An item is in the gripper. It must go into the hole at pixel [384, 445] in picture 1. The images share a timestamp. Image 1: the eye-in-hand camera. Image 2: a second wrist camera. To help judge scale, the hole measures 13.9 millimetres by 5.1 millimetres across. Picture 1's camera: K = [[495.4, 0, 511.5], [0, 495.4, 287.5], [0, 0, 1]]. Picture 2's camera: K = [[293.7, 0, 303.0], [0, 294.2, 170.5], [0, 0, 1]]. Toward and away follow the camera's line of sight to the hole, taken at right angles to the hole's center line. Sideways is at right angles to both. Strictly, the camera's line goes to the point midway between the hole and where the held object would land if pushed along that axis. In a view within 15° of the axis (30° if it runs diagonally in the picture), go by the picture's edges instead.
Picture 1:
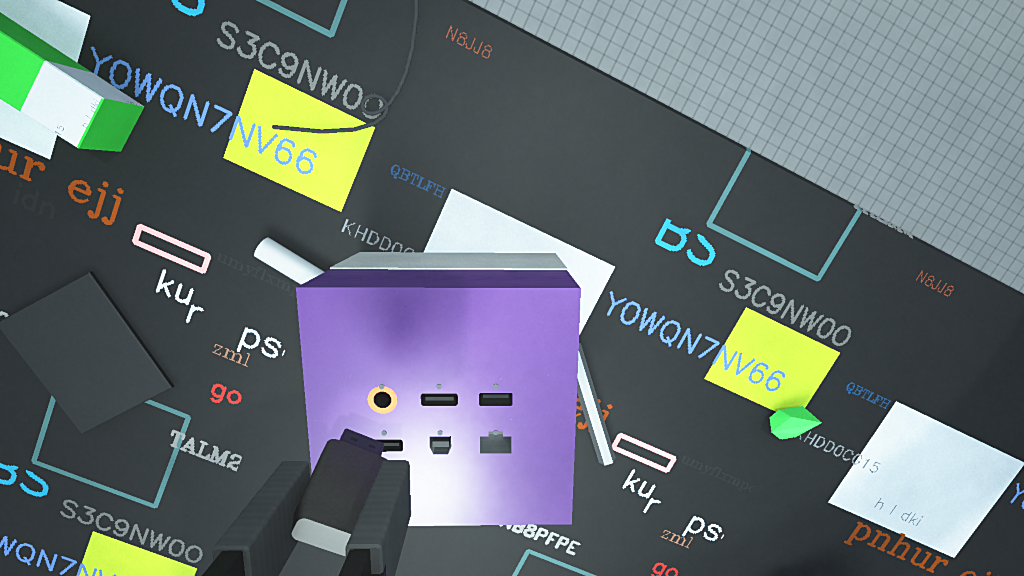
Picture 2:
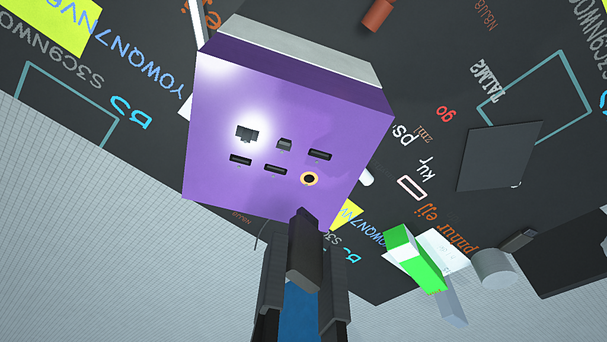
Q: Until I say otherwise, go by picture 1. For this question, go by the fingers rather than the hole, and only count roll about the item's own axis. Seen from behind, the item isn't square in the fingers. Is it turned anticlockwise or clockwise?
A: clockwise
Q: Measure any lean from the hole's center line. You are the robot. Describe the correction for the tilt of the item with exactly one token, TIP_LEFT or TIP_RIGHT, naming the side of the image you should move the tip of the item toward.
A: TIP_RIGHT
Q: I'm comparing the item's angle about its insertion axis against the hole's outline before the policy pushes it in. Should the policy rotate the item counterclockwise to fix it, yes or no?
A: Yes.
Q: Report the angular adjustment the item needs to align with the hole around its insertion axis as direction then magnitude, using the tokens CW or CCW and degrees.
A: CCW 28
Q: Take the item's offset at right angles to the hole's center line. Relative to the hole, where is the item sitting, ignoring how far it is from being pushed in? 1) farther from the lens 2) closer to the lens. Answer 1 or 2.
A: 2
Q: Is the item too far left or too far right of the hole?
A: left
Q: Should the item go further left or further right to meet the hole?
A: right
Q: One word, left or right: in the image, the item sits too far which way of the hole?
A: left
